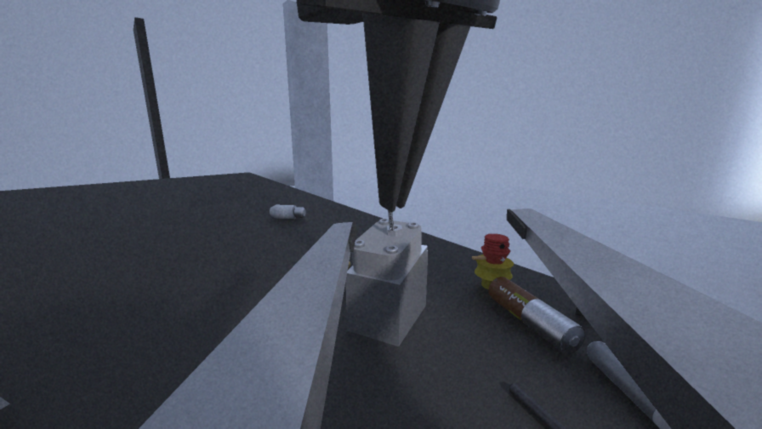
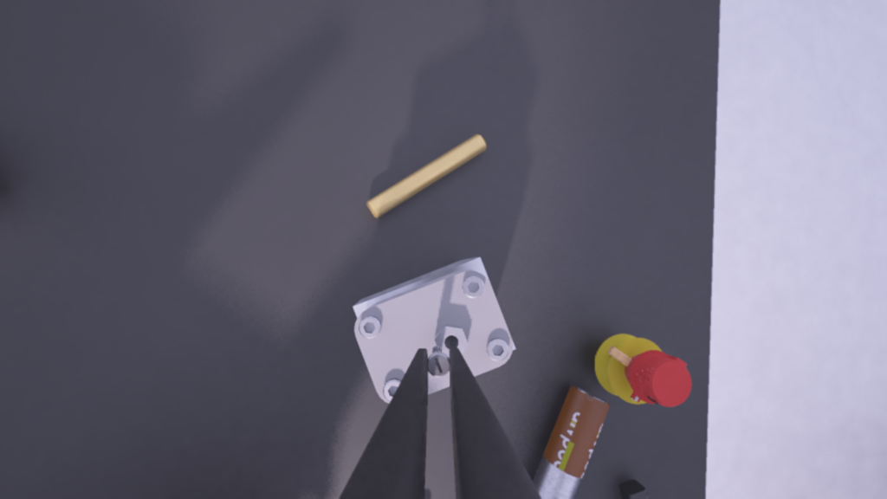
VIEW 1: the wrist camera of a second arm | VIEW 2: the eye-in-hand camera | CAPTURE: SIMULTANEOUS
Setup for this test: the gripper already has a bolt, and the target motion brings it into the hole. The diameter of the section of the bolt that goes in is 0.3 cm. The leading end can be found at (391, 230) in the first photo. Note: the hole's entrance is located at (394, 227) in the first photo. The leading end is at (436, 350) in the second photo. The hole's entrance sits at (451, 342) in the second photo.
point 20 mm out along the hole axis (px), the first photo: (393, 197)
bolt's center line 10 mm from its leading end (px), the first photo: (390, 214)
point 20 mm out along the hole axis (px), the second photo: (454, 361)
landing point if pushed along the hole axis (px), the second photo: (436, 350)
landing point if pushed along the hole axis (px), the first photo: (391, 230)

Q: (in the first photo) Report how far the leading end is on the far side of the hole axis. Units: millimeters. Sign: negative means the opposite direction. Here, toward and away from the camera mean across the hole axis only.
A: -4.8

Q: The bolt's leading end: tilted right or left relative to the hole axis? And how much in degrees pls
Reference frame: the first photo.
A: right, 2.8°

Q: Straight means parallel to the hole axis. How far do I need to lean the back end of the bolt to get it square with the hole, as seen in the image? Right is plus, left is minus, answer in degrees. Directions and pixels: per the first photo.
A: 2.8°

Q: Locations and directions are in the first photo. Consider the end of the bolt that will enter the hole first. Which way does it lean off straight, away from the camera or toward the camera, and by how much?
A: Toward the camera, 4.7°

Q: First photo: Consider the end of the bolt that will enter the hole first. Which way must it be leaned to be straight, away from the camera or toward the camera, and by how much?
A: Away from the camera, 4.7°

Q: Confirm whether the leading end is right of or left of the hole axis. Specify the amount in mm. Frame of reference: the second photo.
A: left, 4.5 mm

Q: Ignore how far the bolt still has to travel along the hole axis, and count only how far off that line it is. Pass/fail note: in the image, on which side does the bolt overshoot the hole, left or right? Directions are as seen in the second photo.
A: Left
